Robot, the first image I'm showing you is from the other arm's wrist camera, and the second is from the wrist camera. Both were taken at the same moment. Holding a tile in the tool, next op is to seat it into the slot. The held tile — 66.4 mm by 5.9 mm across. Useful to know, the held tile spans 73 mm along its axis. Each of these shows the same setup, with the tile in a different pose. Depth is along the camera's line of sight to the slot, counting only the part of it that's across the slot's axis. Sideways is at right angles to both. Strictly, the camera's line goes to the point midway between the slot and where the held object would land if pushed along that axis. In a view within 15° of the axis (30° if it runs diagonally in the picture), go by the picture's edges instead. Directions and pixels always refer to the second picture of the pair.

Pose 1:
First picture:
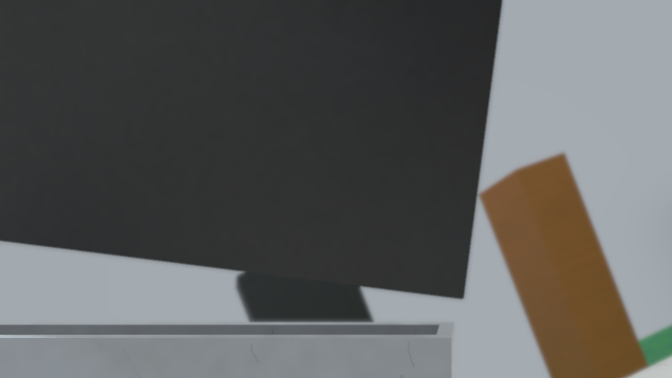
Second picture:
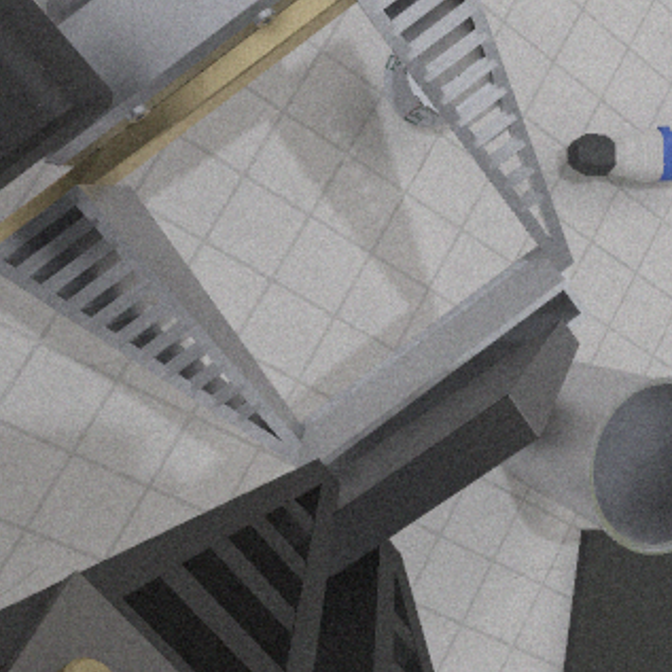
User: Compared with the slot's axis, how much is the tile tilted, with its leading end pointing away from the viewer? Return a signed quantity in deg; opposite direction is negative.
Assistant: 9.9

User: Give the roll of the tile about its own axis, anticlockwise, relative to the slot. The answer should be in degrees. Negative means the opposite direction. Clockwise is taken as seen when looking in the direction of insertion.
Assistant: -0.6

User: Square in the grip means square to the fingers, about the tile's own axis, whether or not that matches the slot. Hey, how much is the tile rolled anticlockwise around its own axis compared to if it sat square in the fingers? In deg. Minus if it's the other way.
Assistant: 1.1

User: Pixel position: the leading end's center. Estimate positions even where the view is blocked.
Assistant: (432, 425)

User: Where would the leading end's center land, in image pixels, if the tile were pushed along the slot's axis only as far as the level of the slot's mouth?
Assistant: (431, 410)

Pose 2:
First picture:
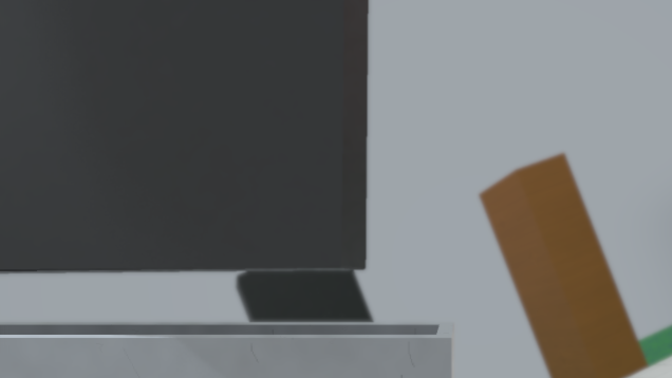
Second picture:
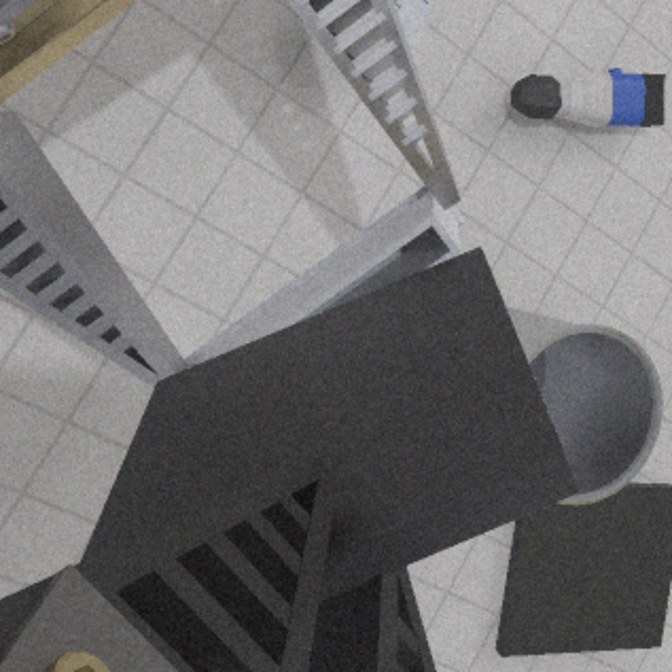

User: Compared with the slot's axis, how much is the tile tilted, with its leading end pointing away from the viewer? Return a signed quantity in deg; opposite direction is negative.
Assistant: -4.2

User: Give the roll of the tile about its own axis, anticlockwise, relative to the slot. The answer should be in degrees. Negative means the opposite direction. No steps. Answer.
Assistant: -13.6

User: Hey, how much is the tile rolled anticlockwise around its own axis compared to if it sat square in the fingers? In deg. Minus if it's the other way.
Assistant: -13.6

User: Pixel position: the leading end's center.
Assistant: (326, 325)

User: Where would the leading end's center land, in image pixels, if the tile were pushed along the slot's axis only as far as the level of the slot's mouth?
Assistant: (329, 316)

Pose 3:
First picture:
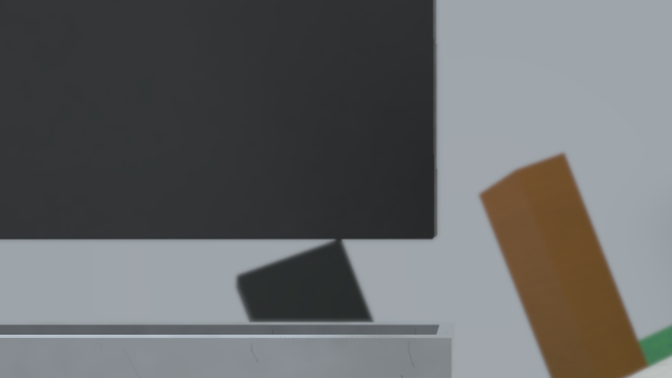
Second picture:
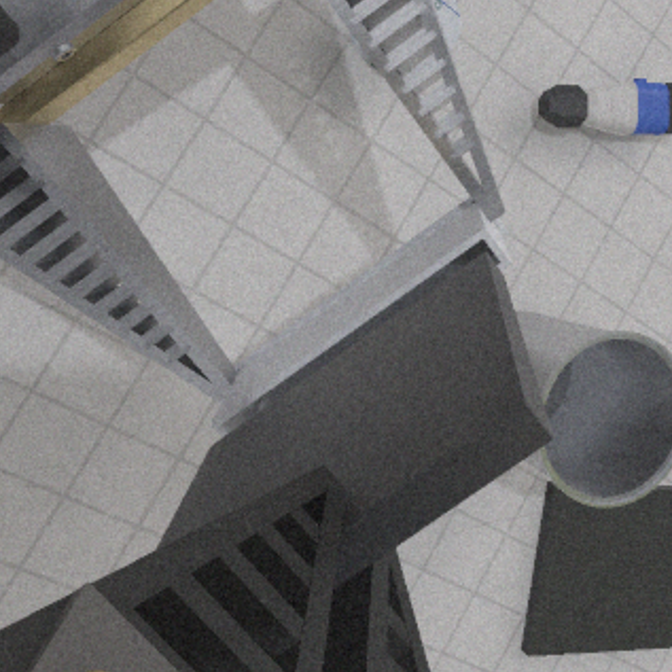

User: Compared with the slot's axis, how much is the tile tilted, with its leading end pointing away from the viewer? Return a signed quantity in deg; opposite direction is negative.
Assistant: 0.0

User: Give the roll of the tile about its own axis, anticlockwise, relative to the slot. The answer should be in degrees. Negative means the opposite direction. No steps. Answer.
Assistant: 0.0

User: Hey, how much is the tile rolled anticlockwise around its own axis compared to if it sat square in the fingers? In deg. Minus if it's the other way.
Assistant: 0.0

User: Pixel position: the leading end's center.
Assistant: (355, 360)

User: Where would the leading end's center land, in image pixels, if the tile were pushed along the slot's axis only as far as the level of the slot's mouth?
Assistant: (359, 344)

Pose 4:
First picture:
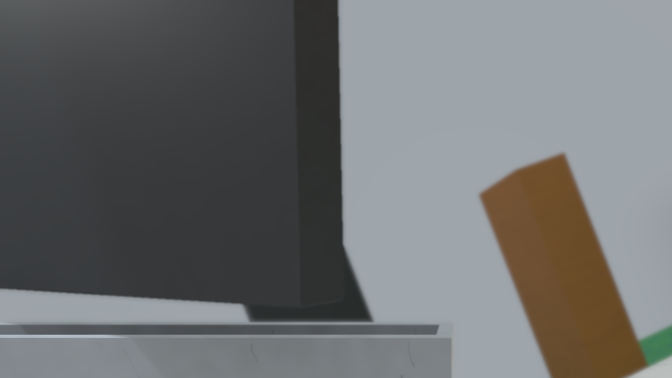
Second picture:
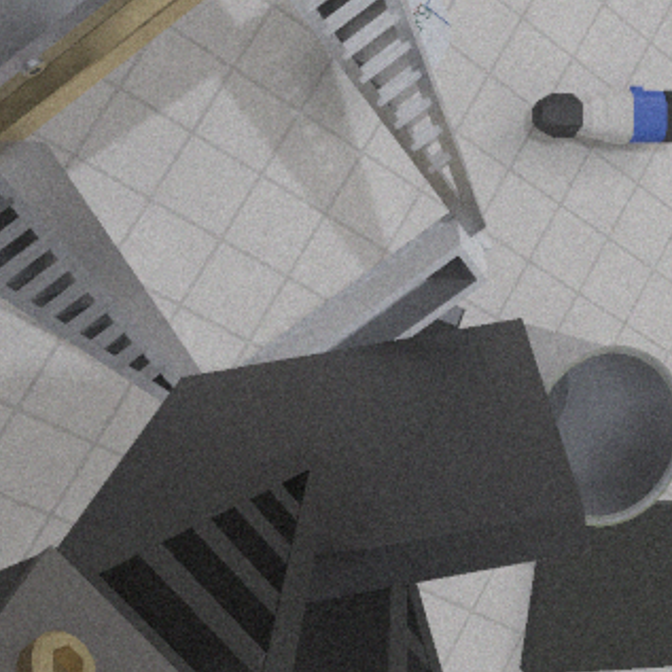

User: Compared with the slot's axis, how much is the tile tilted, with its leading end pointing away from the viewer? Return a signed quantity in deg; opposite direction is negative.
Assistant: -0.1

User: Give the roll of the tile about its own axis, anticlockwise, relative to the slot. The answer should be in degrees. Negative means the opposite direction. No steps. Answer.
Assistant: -27.0

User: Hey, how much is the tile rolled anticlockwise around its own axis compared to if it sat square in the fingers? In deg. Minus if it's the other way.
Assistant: -26.4

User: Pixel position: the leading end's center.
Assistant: (356, 361)

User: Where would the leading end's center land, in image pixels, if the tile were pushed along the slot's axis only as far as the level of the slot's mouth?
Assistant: (357, 354)

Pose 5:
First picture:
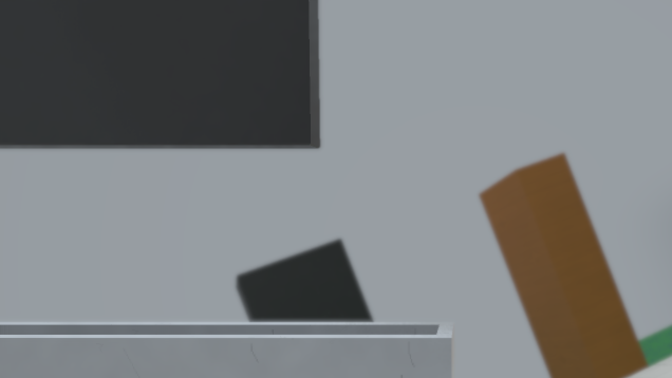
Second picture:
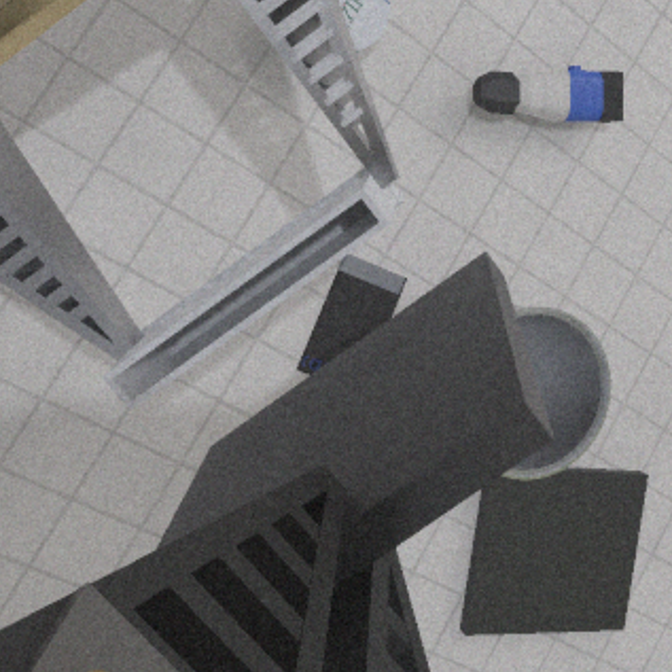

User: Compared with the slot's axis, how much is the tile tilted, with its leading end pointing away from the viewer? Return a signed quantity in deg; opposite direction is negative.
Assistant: -0.5

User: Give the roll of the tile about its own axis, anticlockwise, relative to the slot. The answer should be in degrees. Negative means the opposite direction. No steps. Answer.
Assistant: 0.0

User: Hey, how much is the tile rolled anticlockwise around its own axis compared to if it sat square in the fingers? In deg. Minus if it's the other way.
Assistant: 0.0

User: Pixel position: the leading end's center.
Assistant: (355, 360)

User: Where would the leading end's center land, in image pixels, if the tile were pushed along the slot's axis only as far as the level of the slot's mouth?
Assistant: (364, 329)

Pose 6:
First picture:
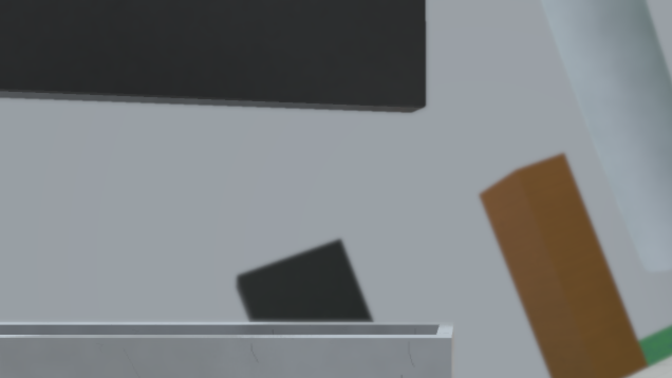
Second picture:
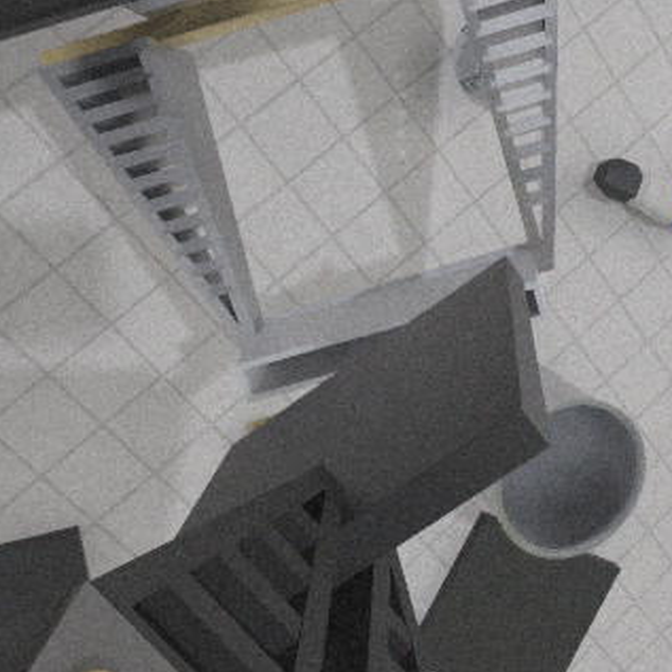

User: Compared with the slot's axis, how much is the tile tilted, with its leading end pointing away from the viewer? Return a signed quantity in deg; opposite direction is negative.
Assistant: 0.2

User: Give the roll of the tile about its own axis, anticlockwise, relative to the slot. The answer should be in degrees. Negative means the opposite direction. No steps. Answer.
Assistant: 19.4

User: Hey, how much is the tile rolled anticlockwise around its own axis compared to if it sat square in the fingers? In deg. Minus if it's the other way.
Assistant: 0.0

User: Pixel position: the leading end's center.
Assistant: (375, 363)

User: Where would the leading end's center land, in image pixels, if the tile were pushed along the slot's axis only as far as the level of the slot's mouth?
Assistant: (387, 326)
